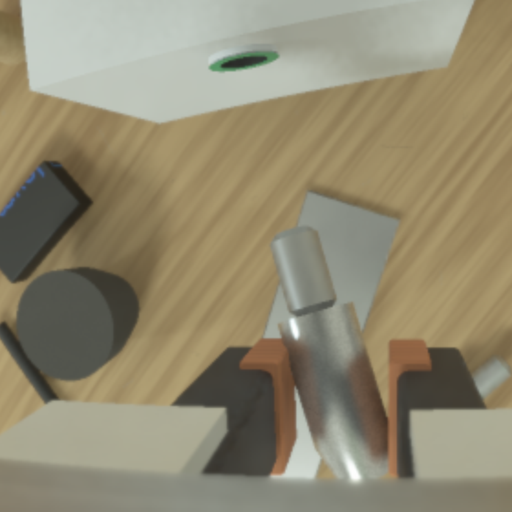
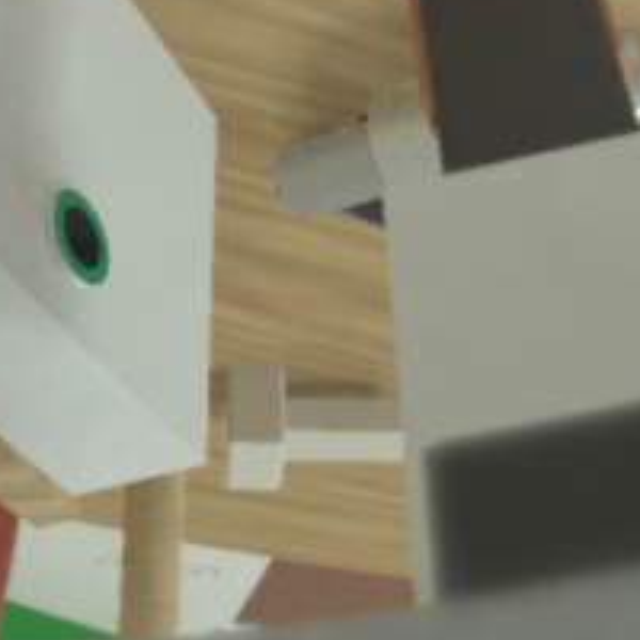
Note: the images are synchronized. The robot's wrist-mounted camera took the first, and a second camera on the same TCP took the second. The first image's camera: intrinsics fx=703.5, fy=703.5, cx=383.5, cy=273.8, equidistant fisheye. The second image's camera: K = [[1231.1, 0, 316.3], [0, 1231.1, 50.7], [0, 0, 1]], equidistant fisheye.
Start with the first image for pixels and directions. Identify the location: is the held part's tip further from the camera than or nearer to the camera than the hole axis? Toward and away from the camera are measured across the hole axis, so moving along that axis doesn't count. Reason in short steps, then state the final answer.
The first image: tip at (291, 231), hole at (244, 62)
The second image: tip at (288, 186), hole at (82, 237)
Let g be the gap along the axis, d the offset away from the first image's camera, and s the offset to the right in the first image
s ≈ 3.1 mm
In the first image it looks 28.5 mm out along the axis: 0.98 g + 0.22 d = 28.5
In the second image it looks 2.3 mm across the axis (down is positive): -0.54 d - 0.84 s = 2.3
Solving: g = 31.1 mm, d = -9.1 mm
Answer: Nearer
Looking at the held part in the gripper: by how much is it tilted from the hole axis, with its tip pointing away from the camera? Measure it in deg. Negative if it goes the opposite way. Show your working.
If it were straight, the held part would be seen about 92° from end-on
It's seen about 82° from end-on
Its rear end leans 92 - 82 = 10° nearer to the camera, so its tip points further from the camera
Answer: 10
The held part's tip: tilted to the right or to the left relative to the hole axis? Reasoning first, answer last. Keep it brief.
Tip at (291, 231)
30 mm back along its center line: (342, 406)
If it were straight, that would be at (325, 404)
The difference has a component of 16.1 px to the right
At about 5.97 px/mm, that's 16.1 / 5.97 = 2.7 mm
Its rear end leans asin(2.7 / 30) = 5° that way, so its tip points to the left
Answer: Left
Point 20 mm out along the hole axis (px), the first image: (262, 171)
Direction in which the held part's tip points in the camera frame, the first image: [-0.28, -0.96, 0.04]
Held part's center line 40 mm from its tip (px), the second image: (628, 73)
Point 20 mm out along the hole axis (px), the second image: (221, 188)
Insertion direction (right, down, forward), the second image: [-0.90, 0.34, 0.25]
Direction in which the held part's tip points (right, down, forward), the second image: [-0.84, 0.32, 0.43]
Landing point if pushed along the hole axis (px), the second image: (55, 266)
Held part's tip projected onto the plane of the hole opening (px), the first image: (259, 47)
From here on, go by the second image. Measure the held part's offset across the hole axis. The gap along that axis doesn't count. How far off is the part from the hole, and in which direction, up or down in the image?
2.3 mm down
